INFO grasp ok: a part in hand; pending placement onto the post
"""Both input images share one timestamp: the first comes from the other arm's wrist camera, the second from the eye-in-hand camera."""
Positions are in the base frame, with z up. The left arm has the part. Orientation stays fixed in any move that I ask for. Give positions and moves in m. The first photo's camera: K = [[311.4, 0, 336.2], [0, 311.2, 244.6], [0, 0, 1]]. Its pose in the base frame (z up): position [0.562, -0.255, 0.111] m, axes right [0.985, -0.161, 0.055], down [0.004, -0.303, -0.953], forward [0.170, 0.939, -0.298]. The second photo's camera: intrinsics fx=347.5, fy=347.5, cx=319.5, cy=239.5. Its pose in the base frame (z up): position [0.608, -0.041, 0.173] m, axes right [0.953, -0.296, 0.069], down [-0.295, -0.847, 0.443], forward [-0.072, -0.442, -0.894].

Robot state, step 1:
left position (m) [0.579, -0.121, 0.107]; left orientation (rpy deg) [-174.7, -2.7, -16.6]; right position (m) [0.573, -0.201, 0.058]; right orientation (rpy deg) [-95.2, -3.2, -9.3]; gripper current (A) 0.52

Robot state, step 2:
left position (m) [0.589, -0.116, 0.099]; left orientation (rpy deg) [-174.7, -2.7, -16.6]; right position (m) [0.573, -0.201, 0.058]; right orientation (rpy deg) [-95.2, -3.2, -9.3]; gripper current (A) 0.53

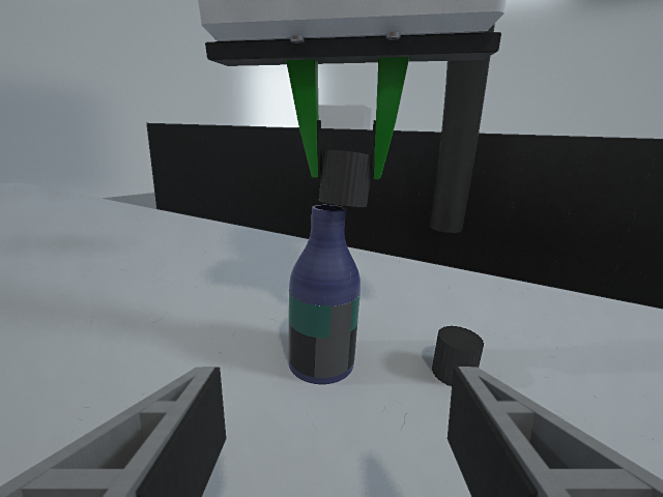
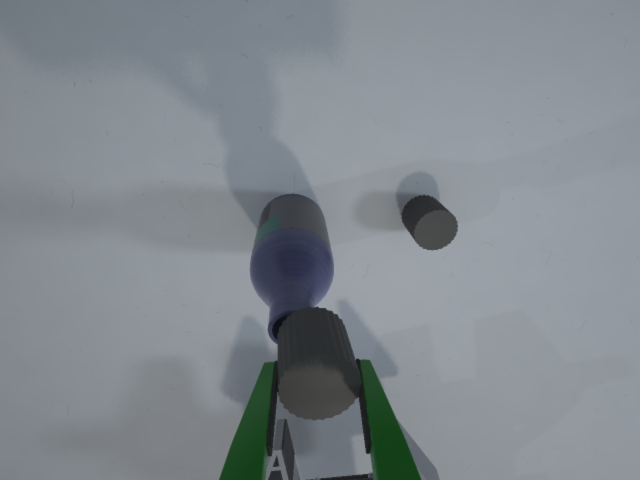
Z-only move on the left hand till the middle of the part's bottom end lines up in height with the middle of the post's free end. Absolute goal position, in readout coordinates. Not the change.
[0.589, -0.116, 0.096]
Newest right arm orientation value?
[-95.2, -3.2, -9.3]
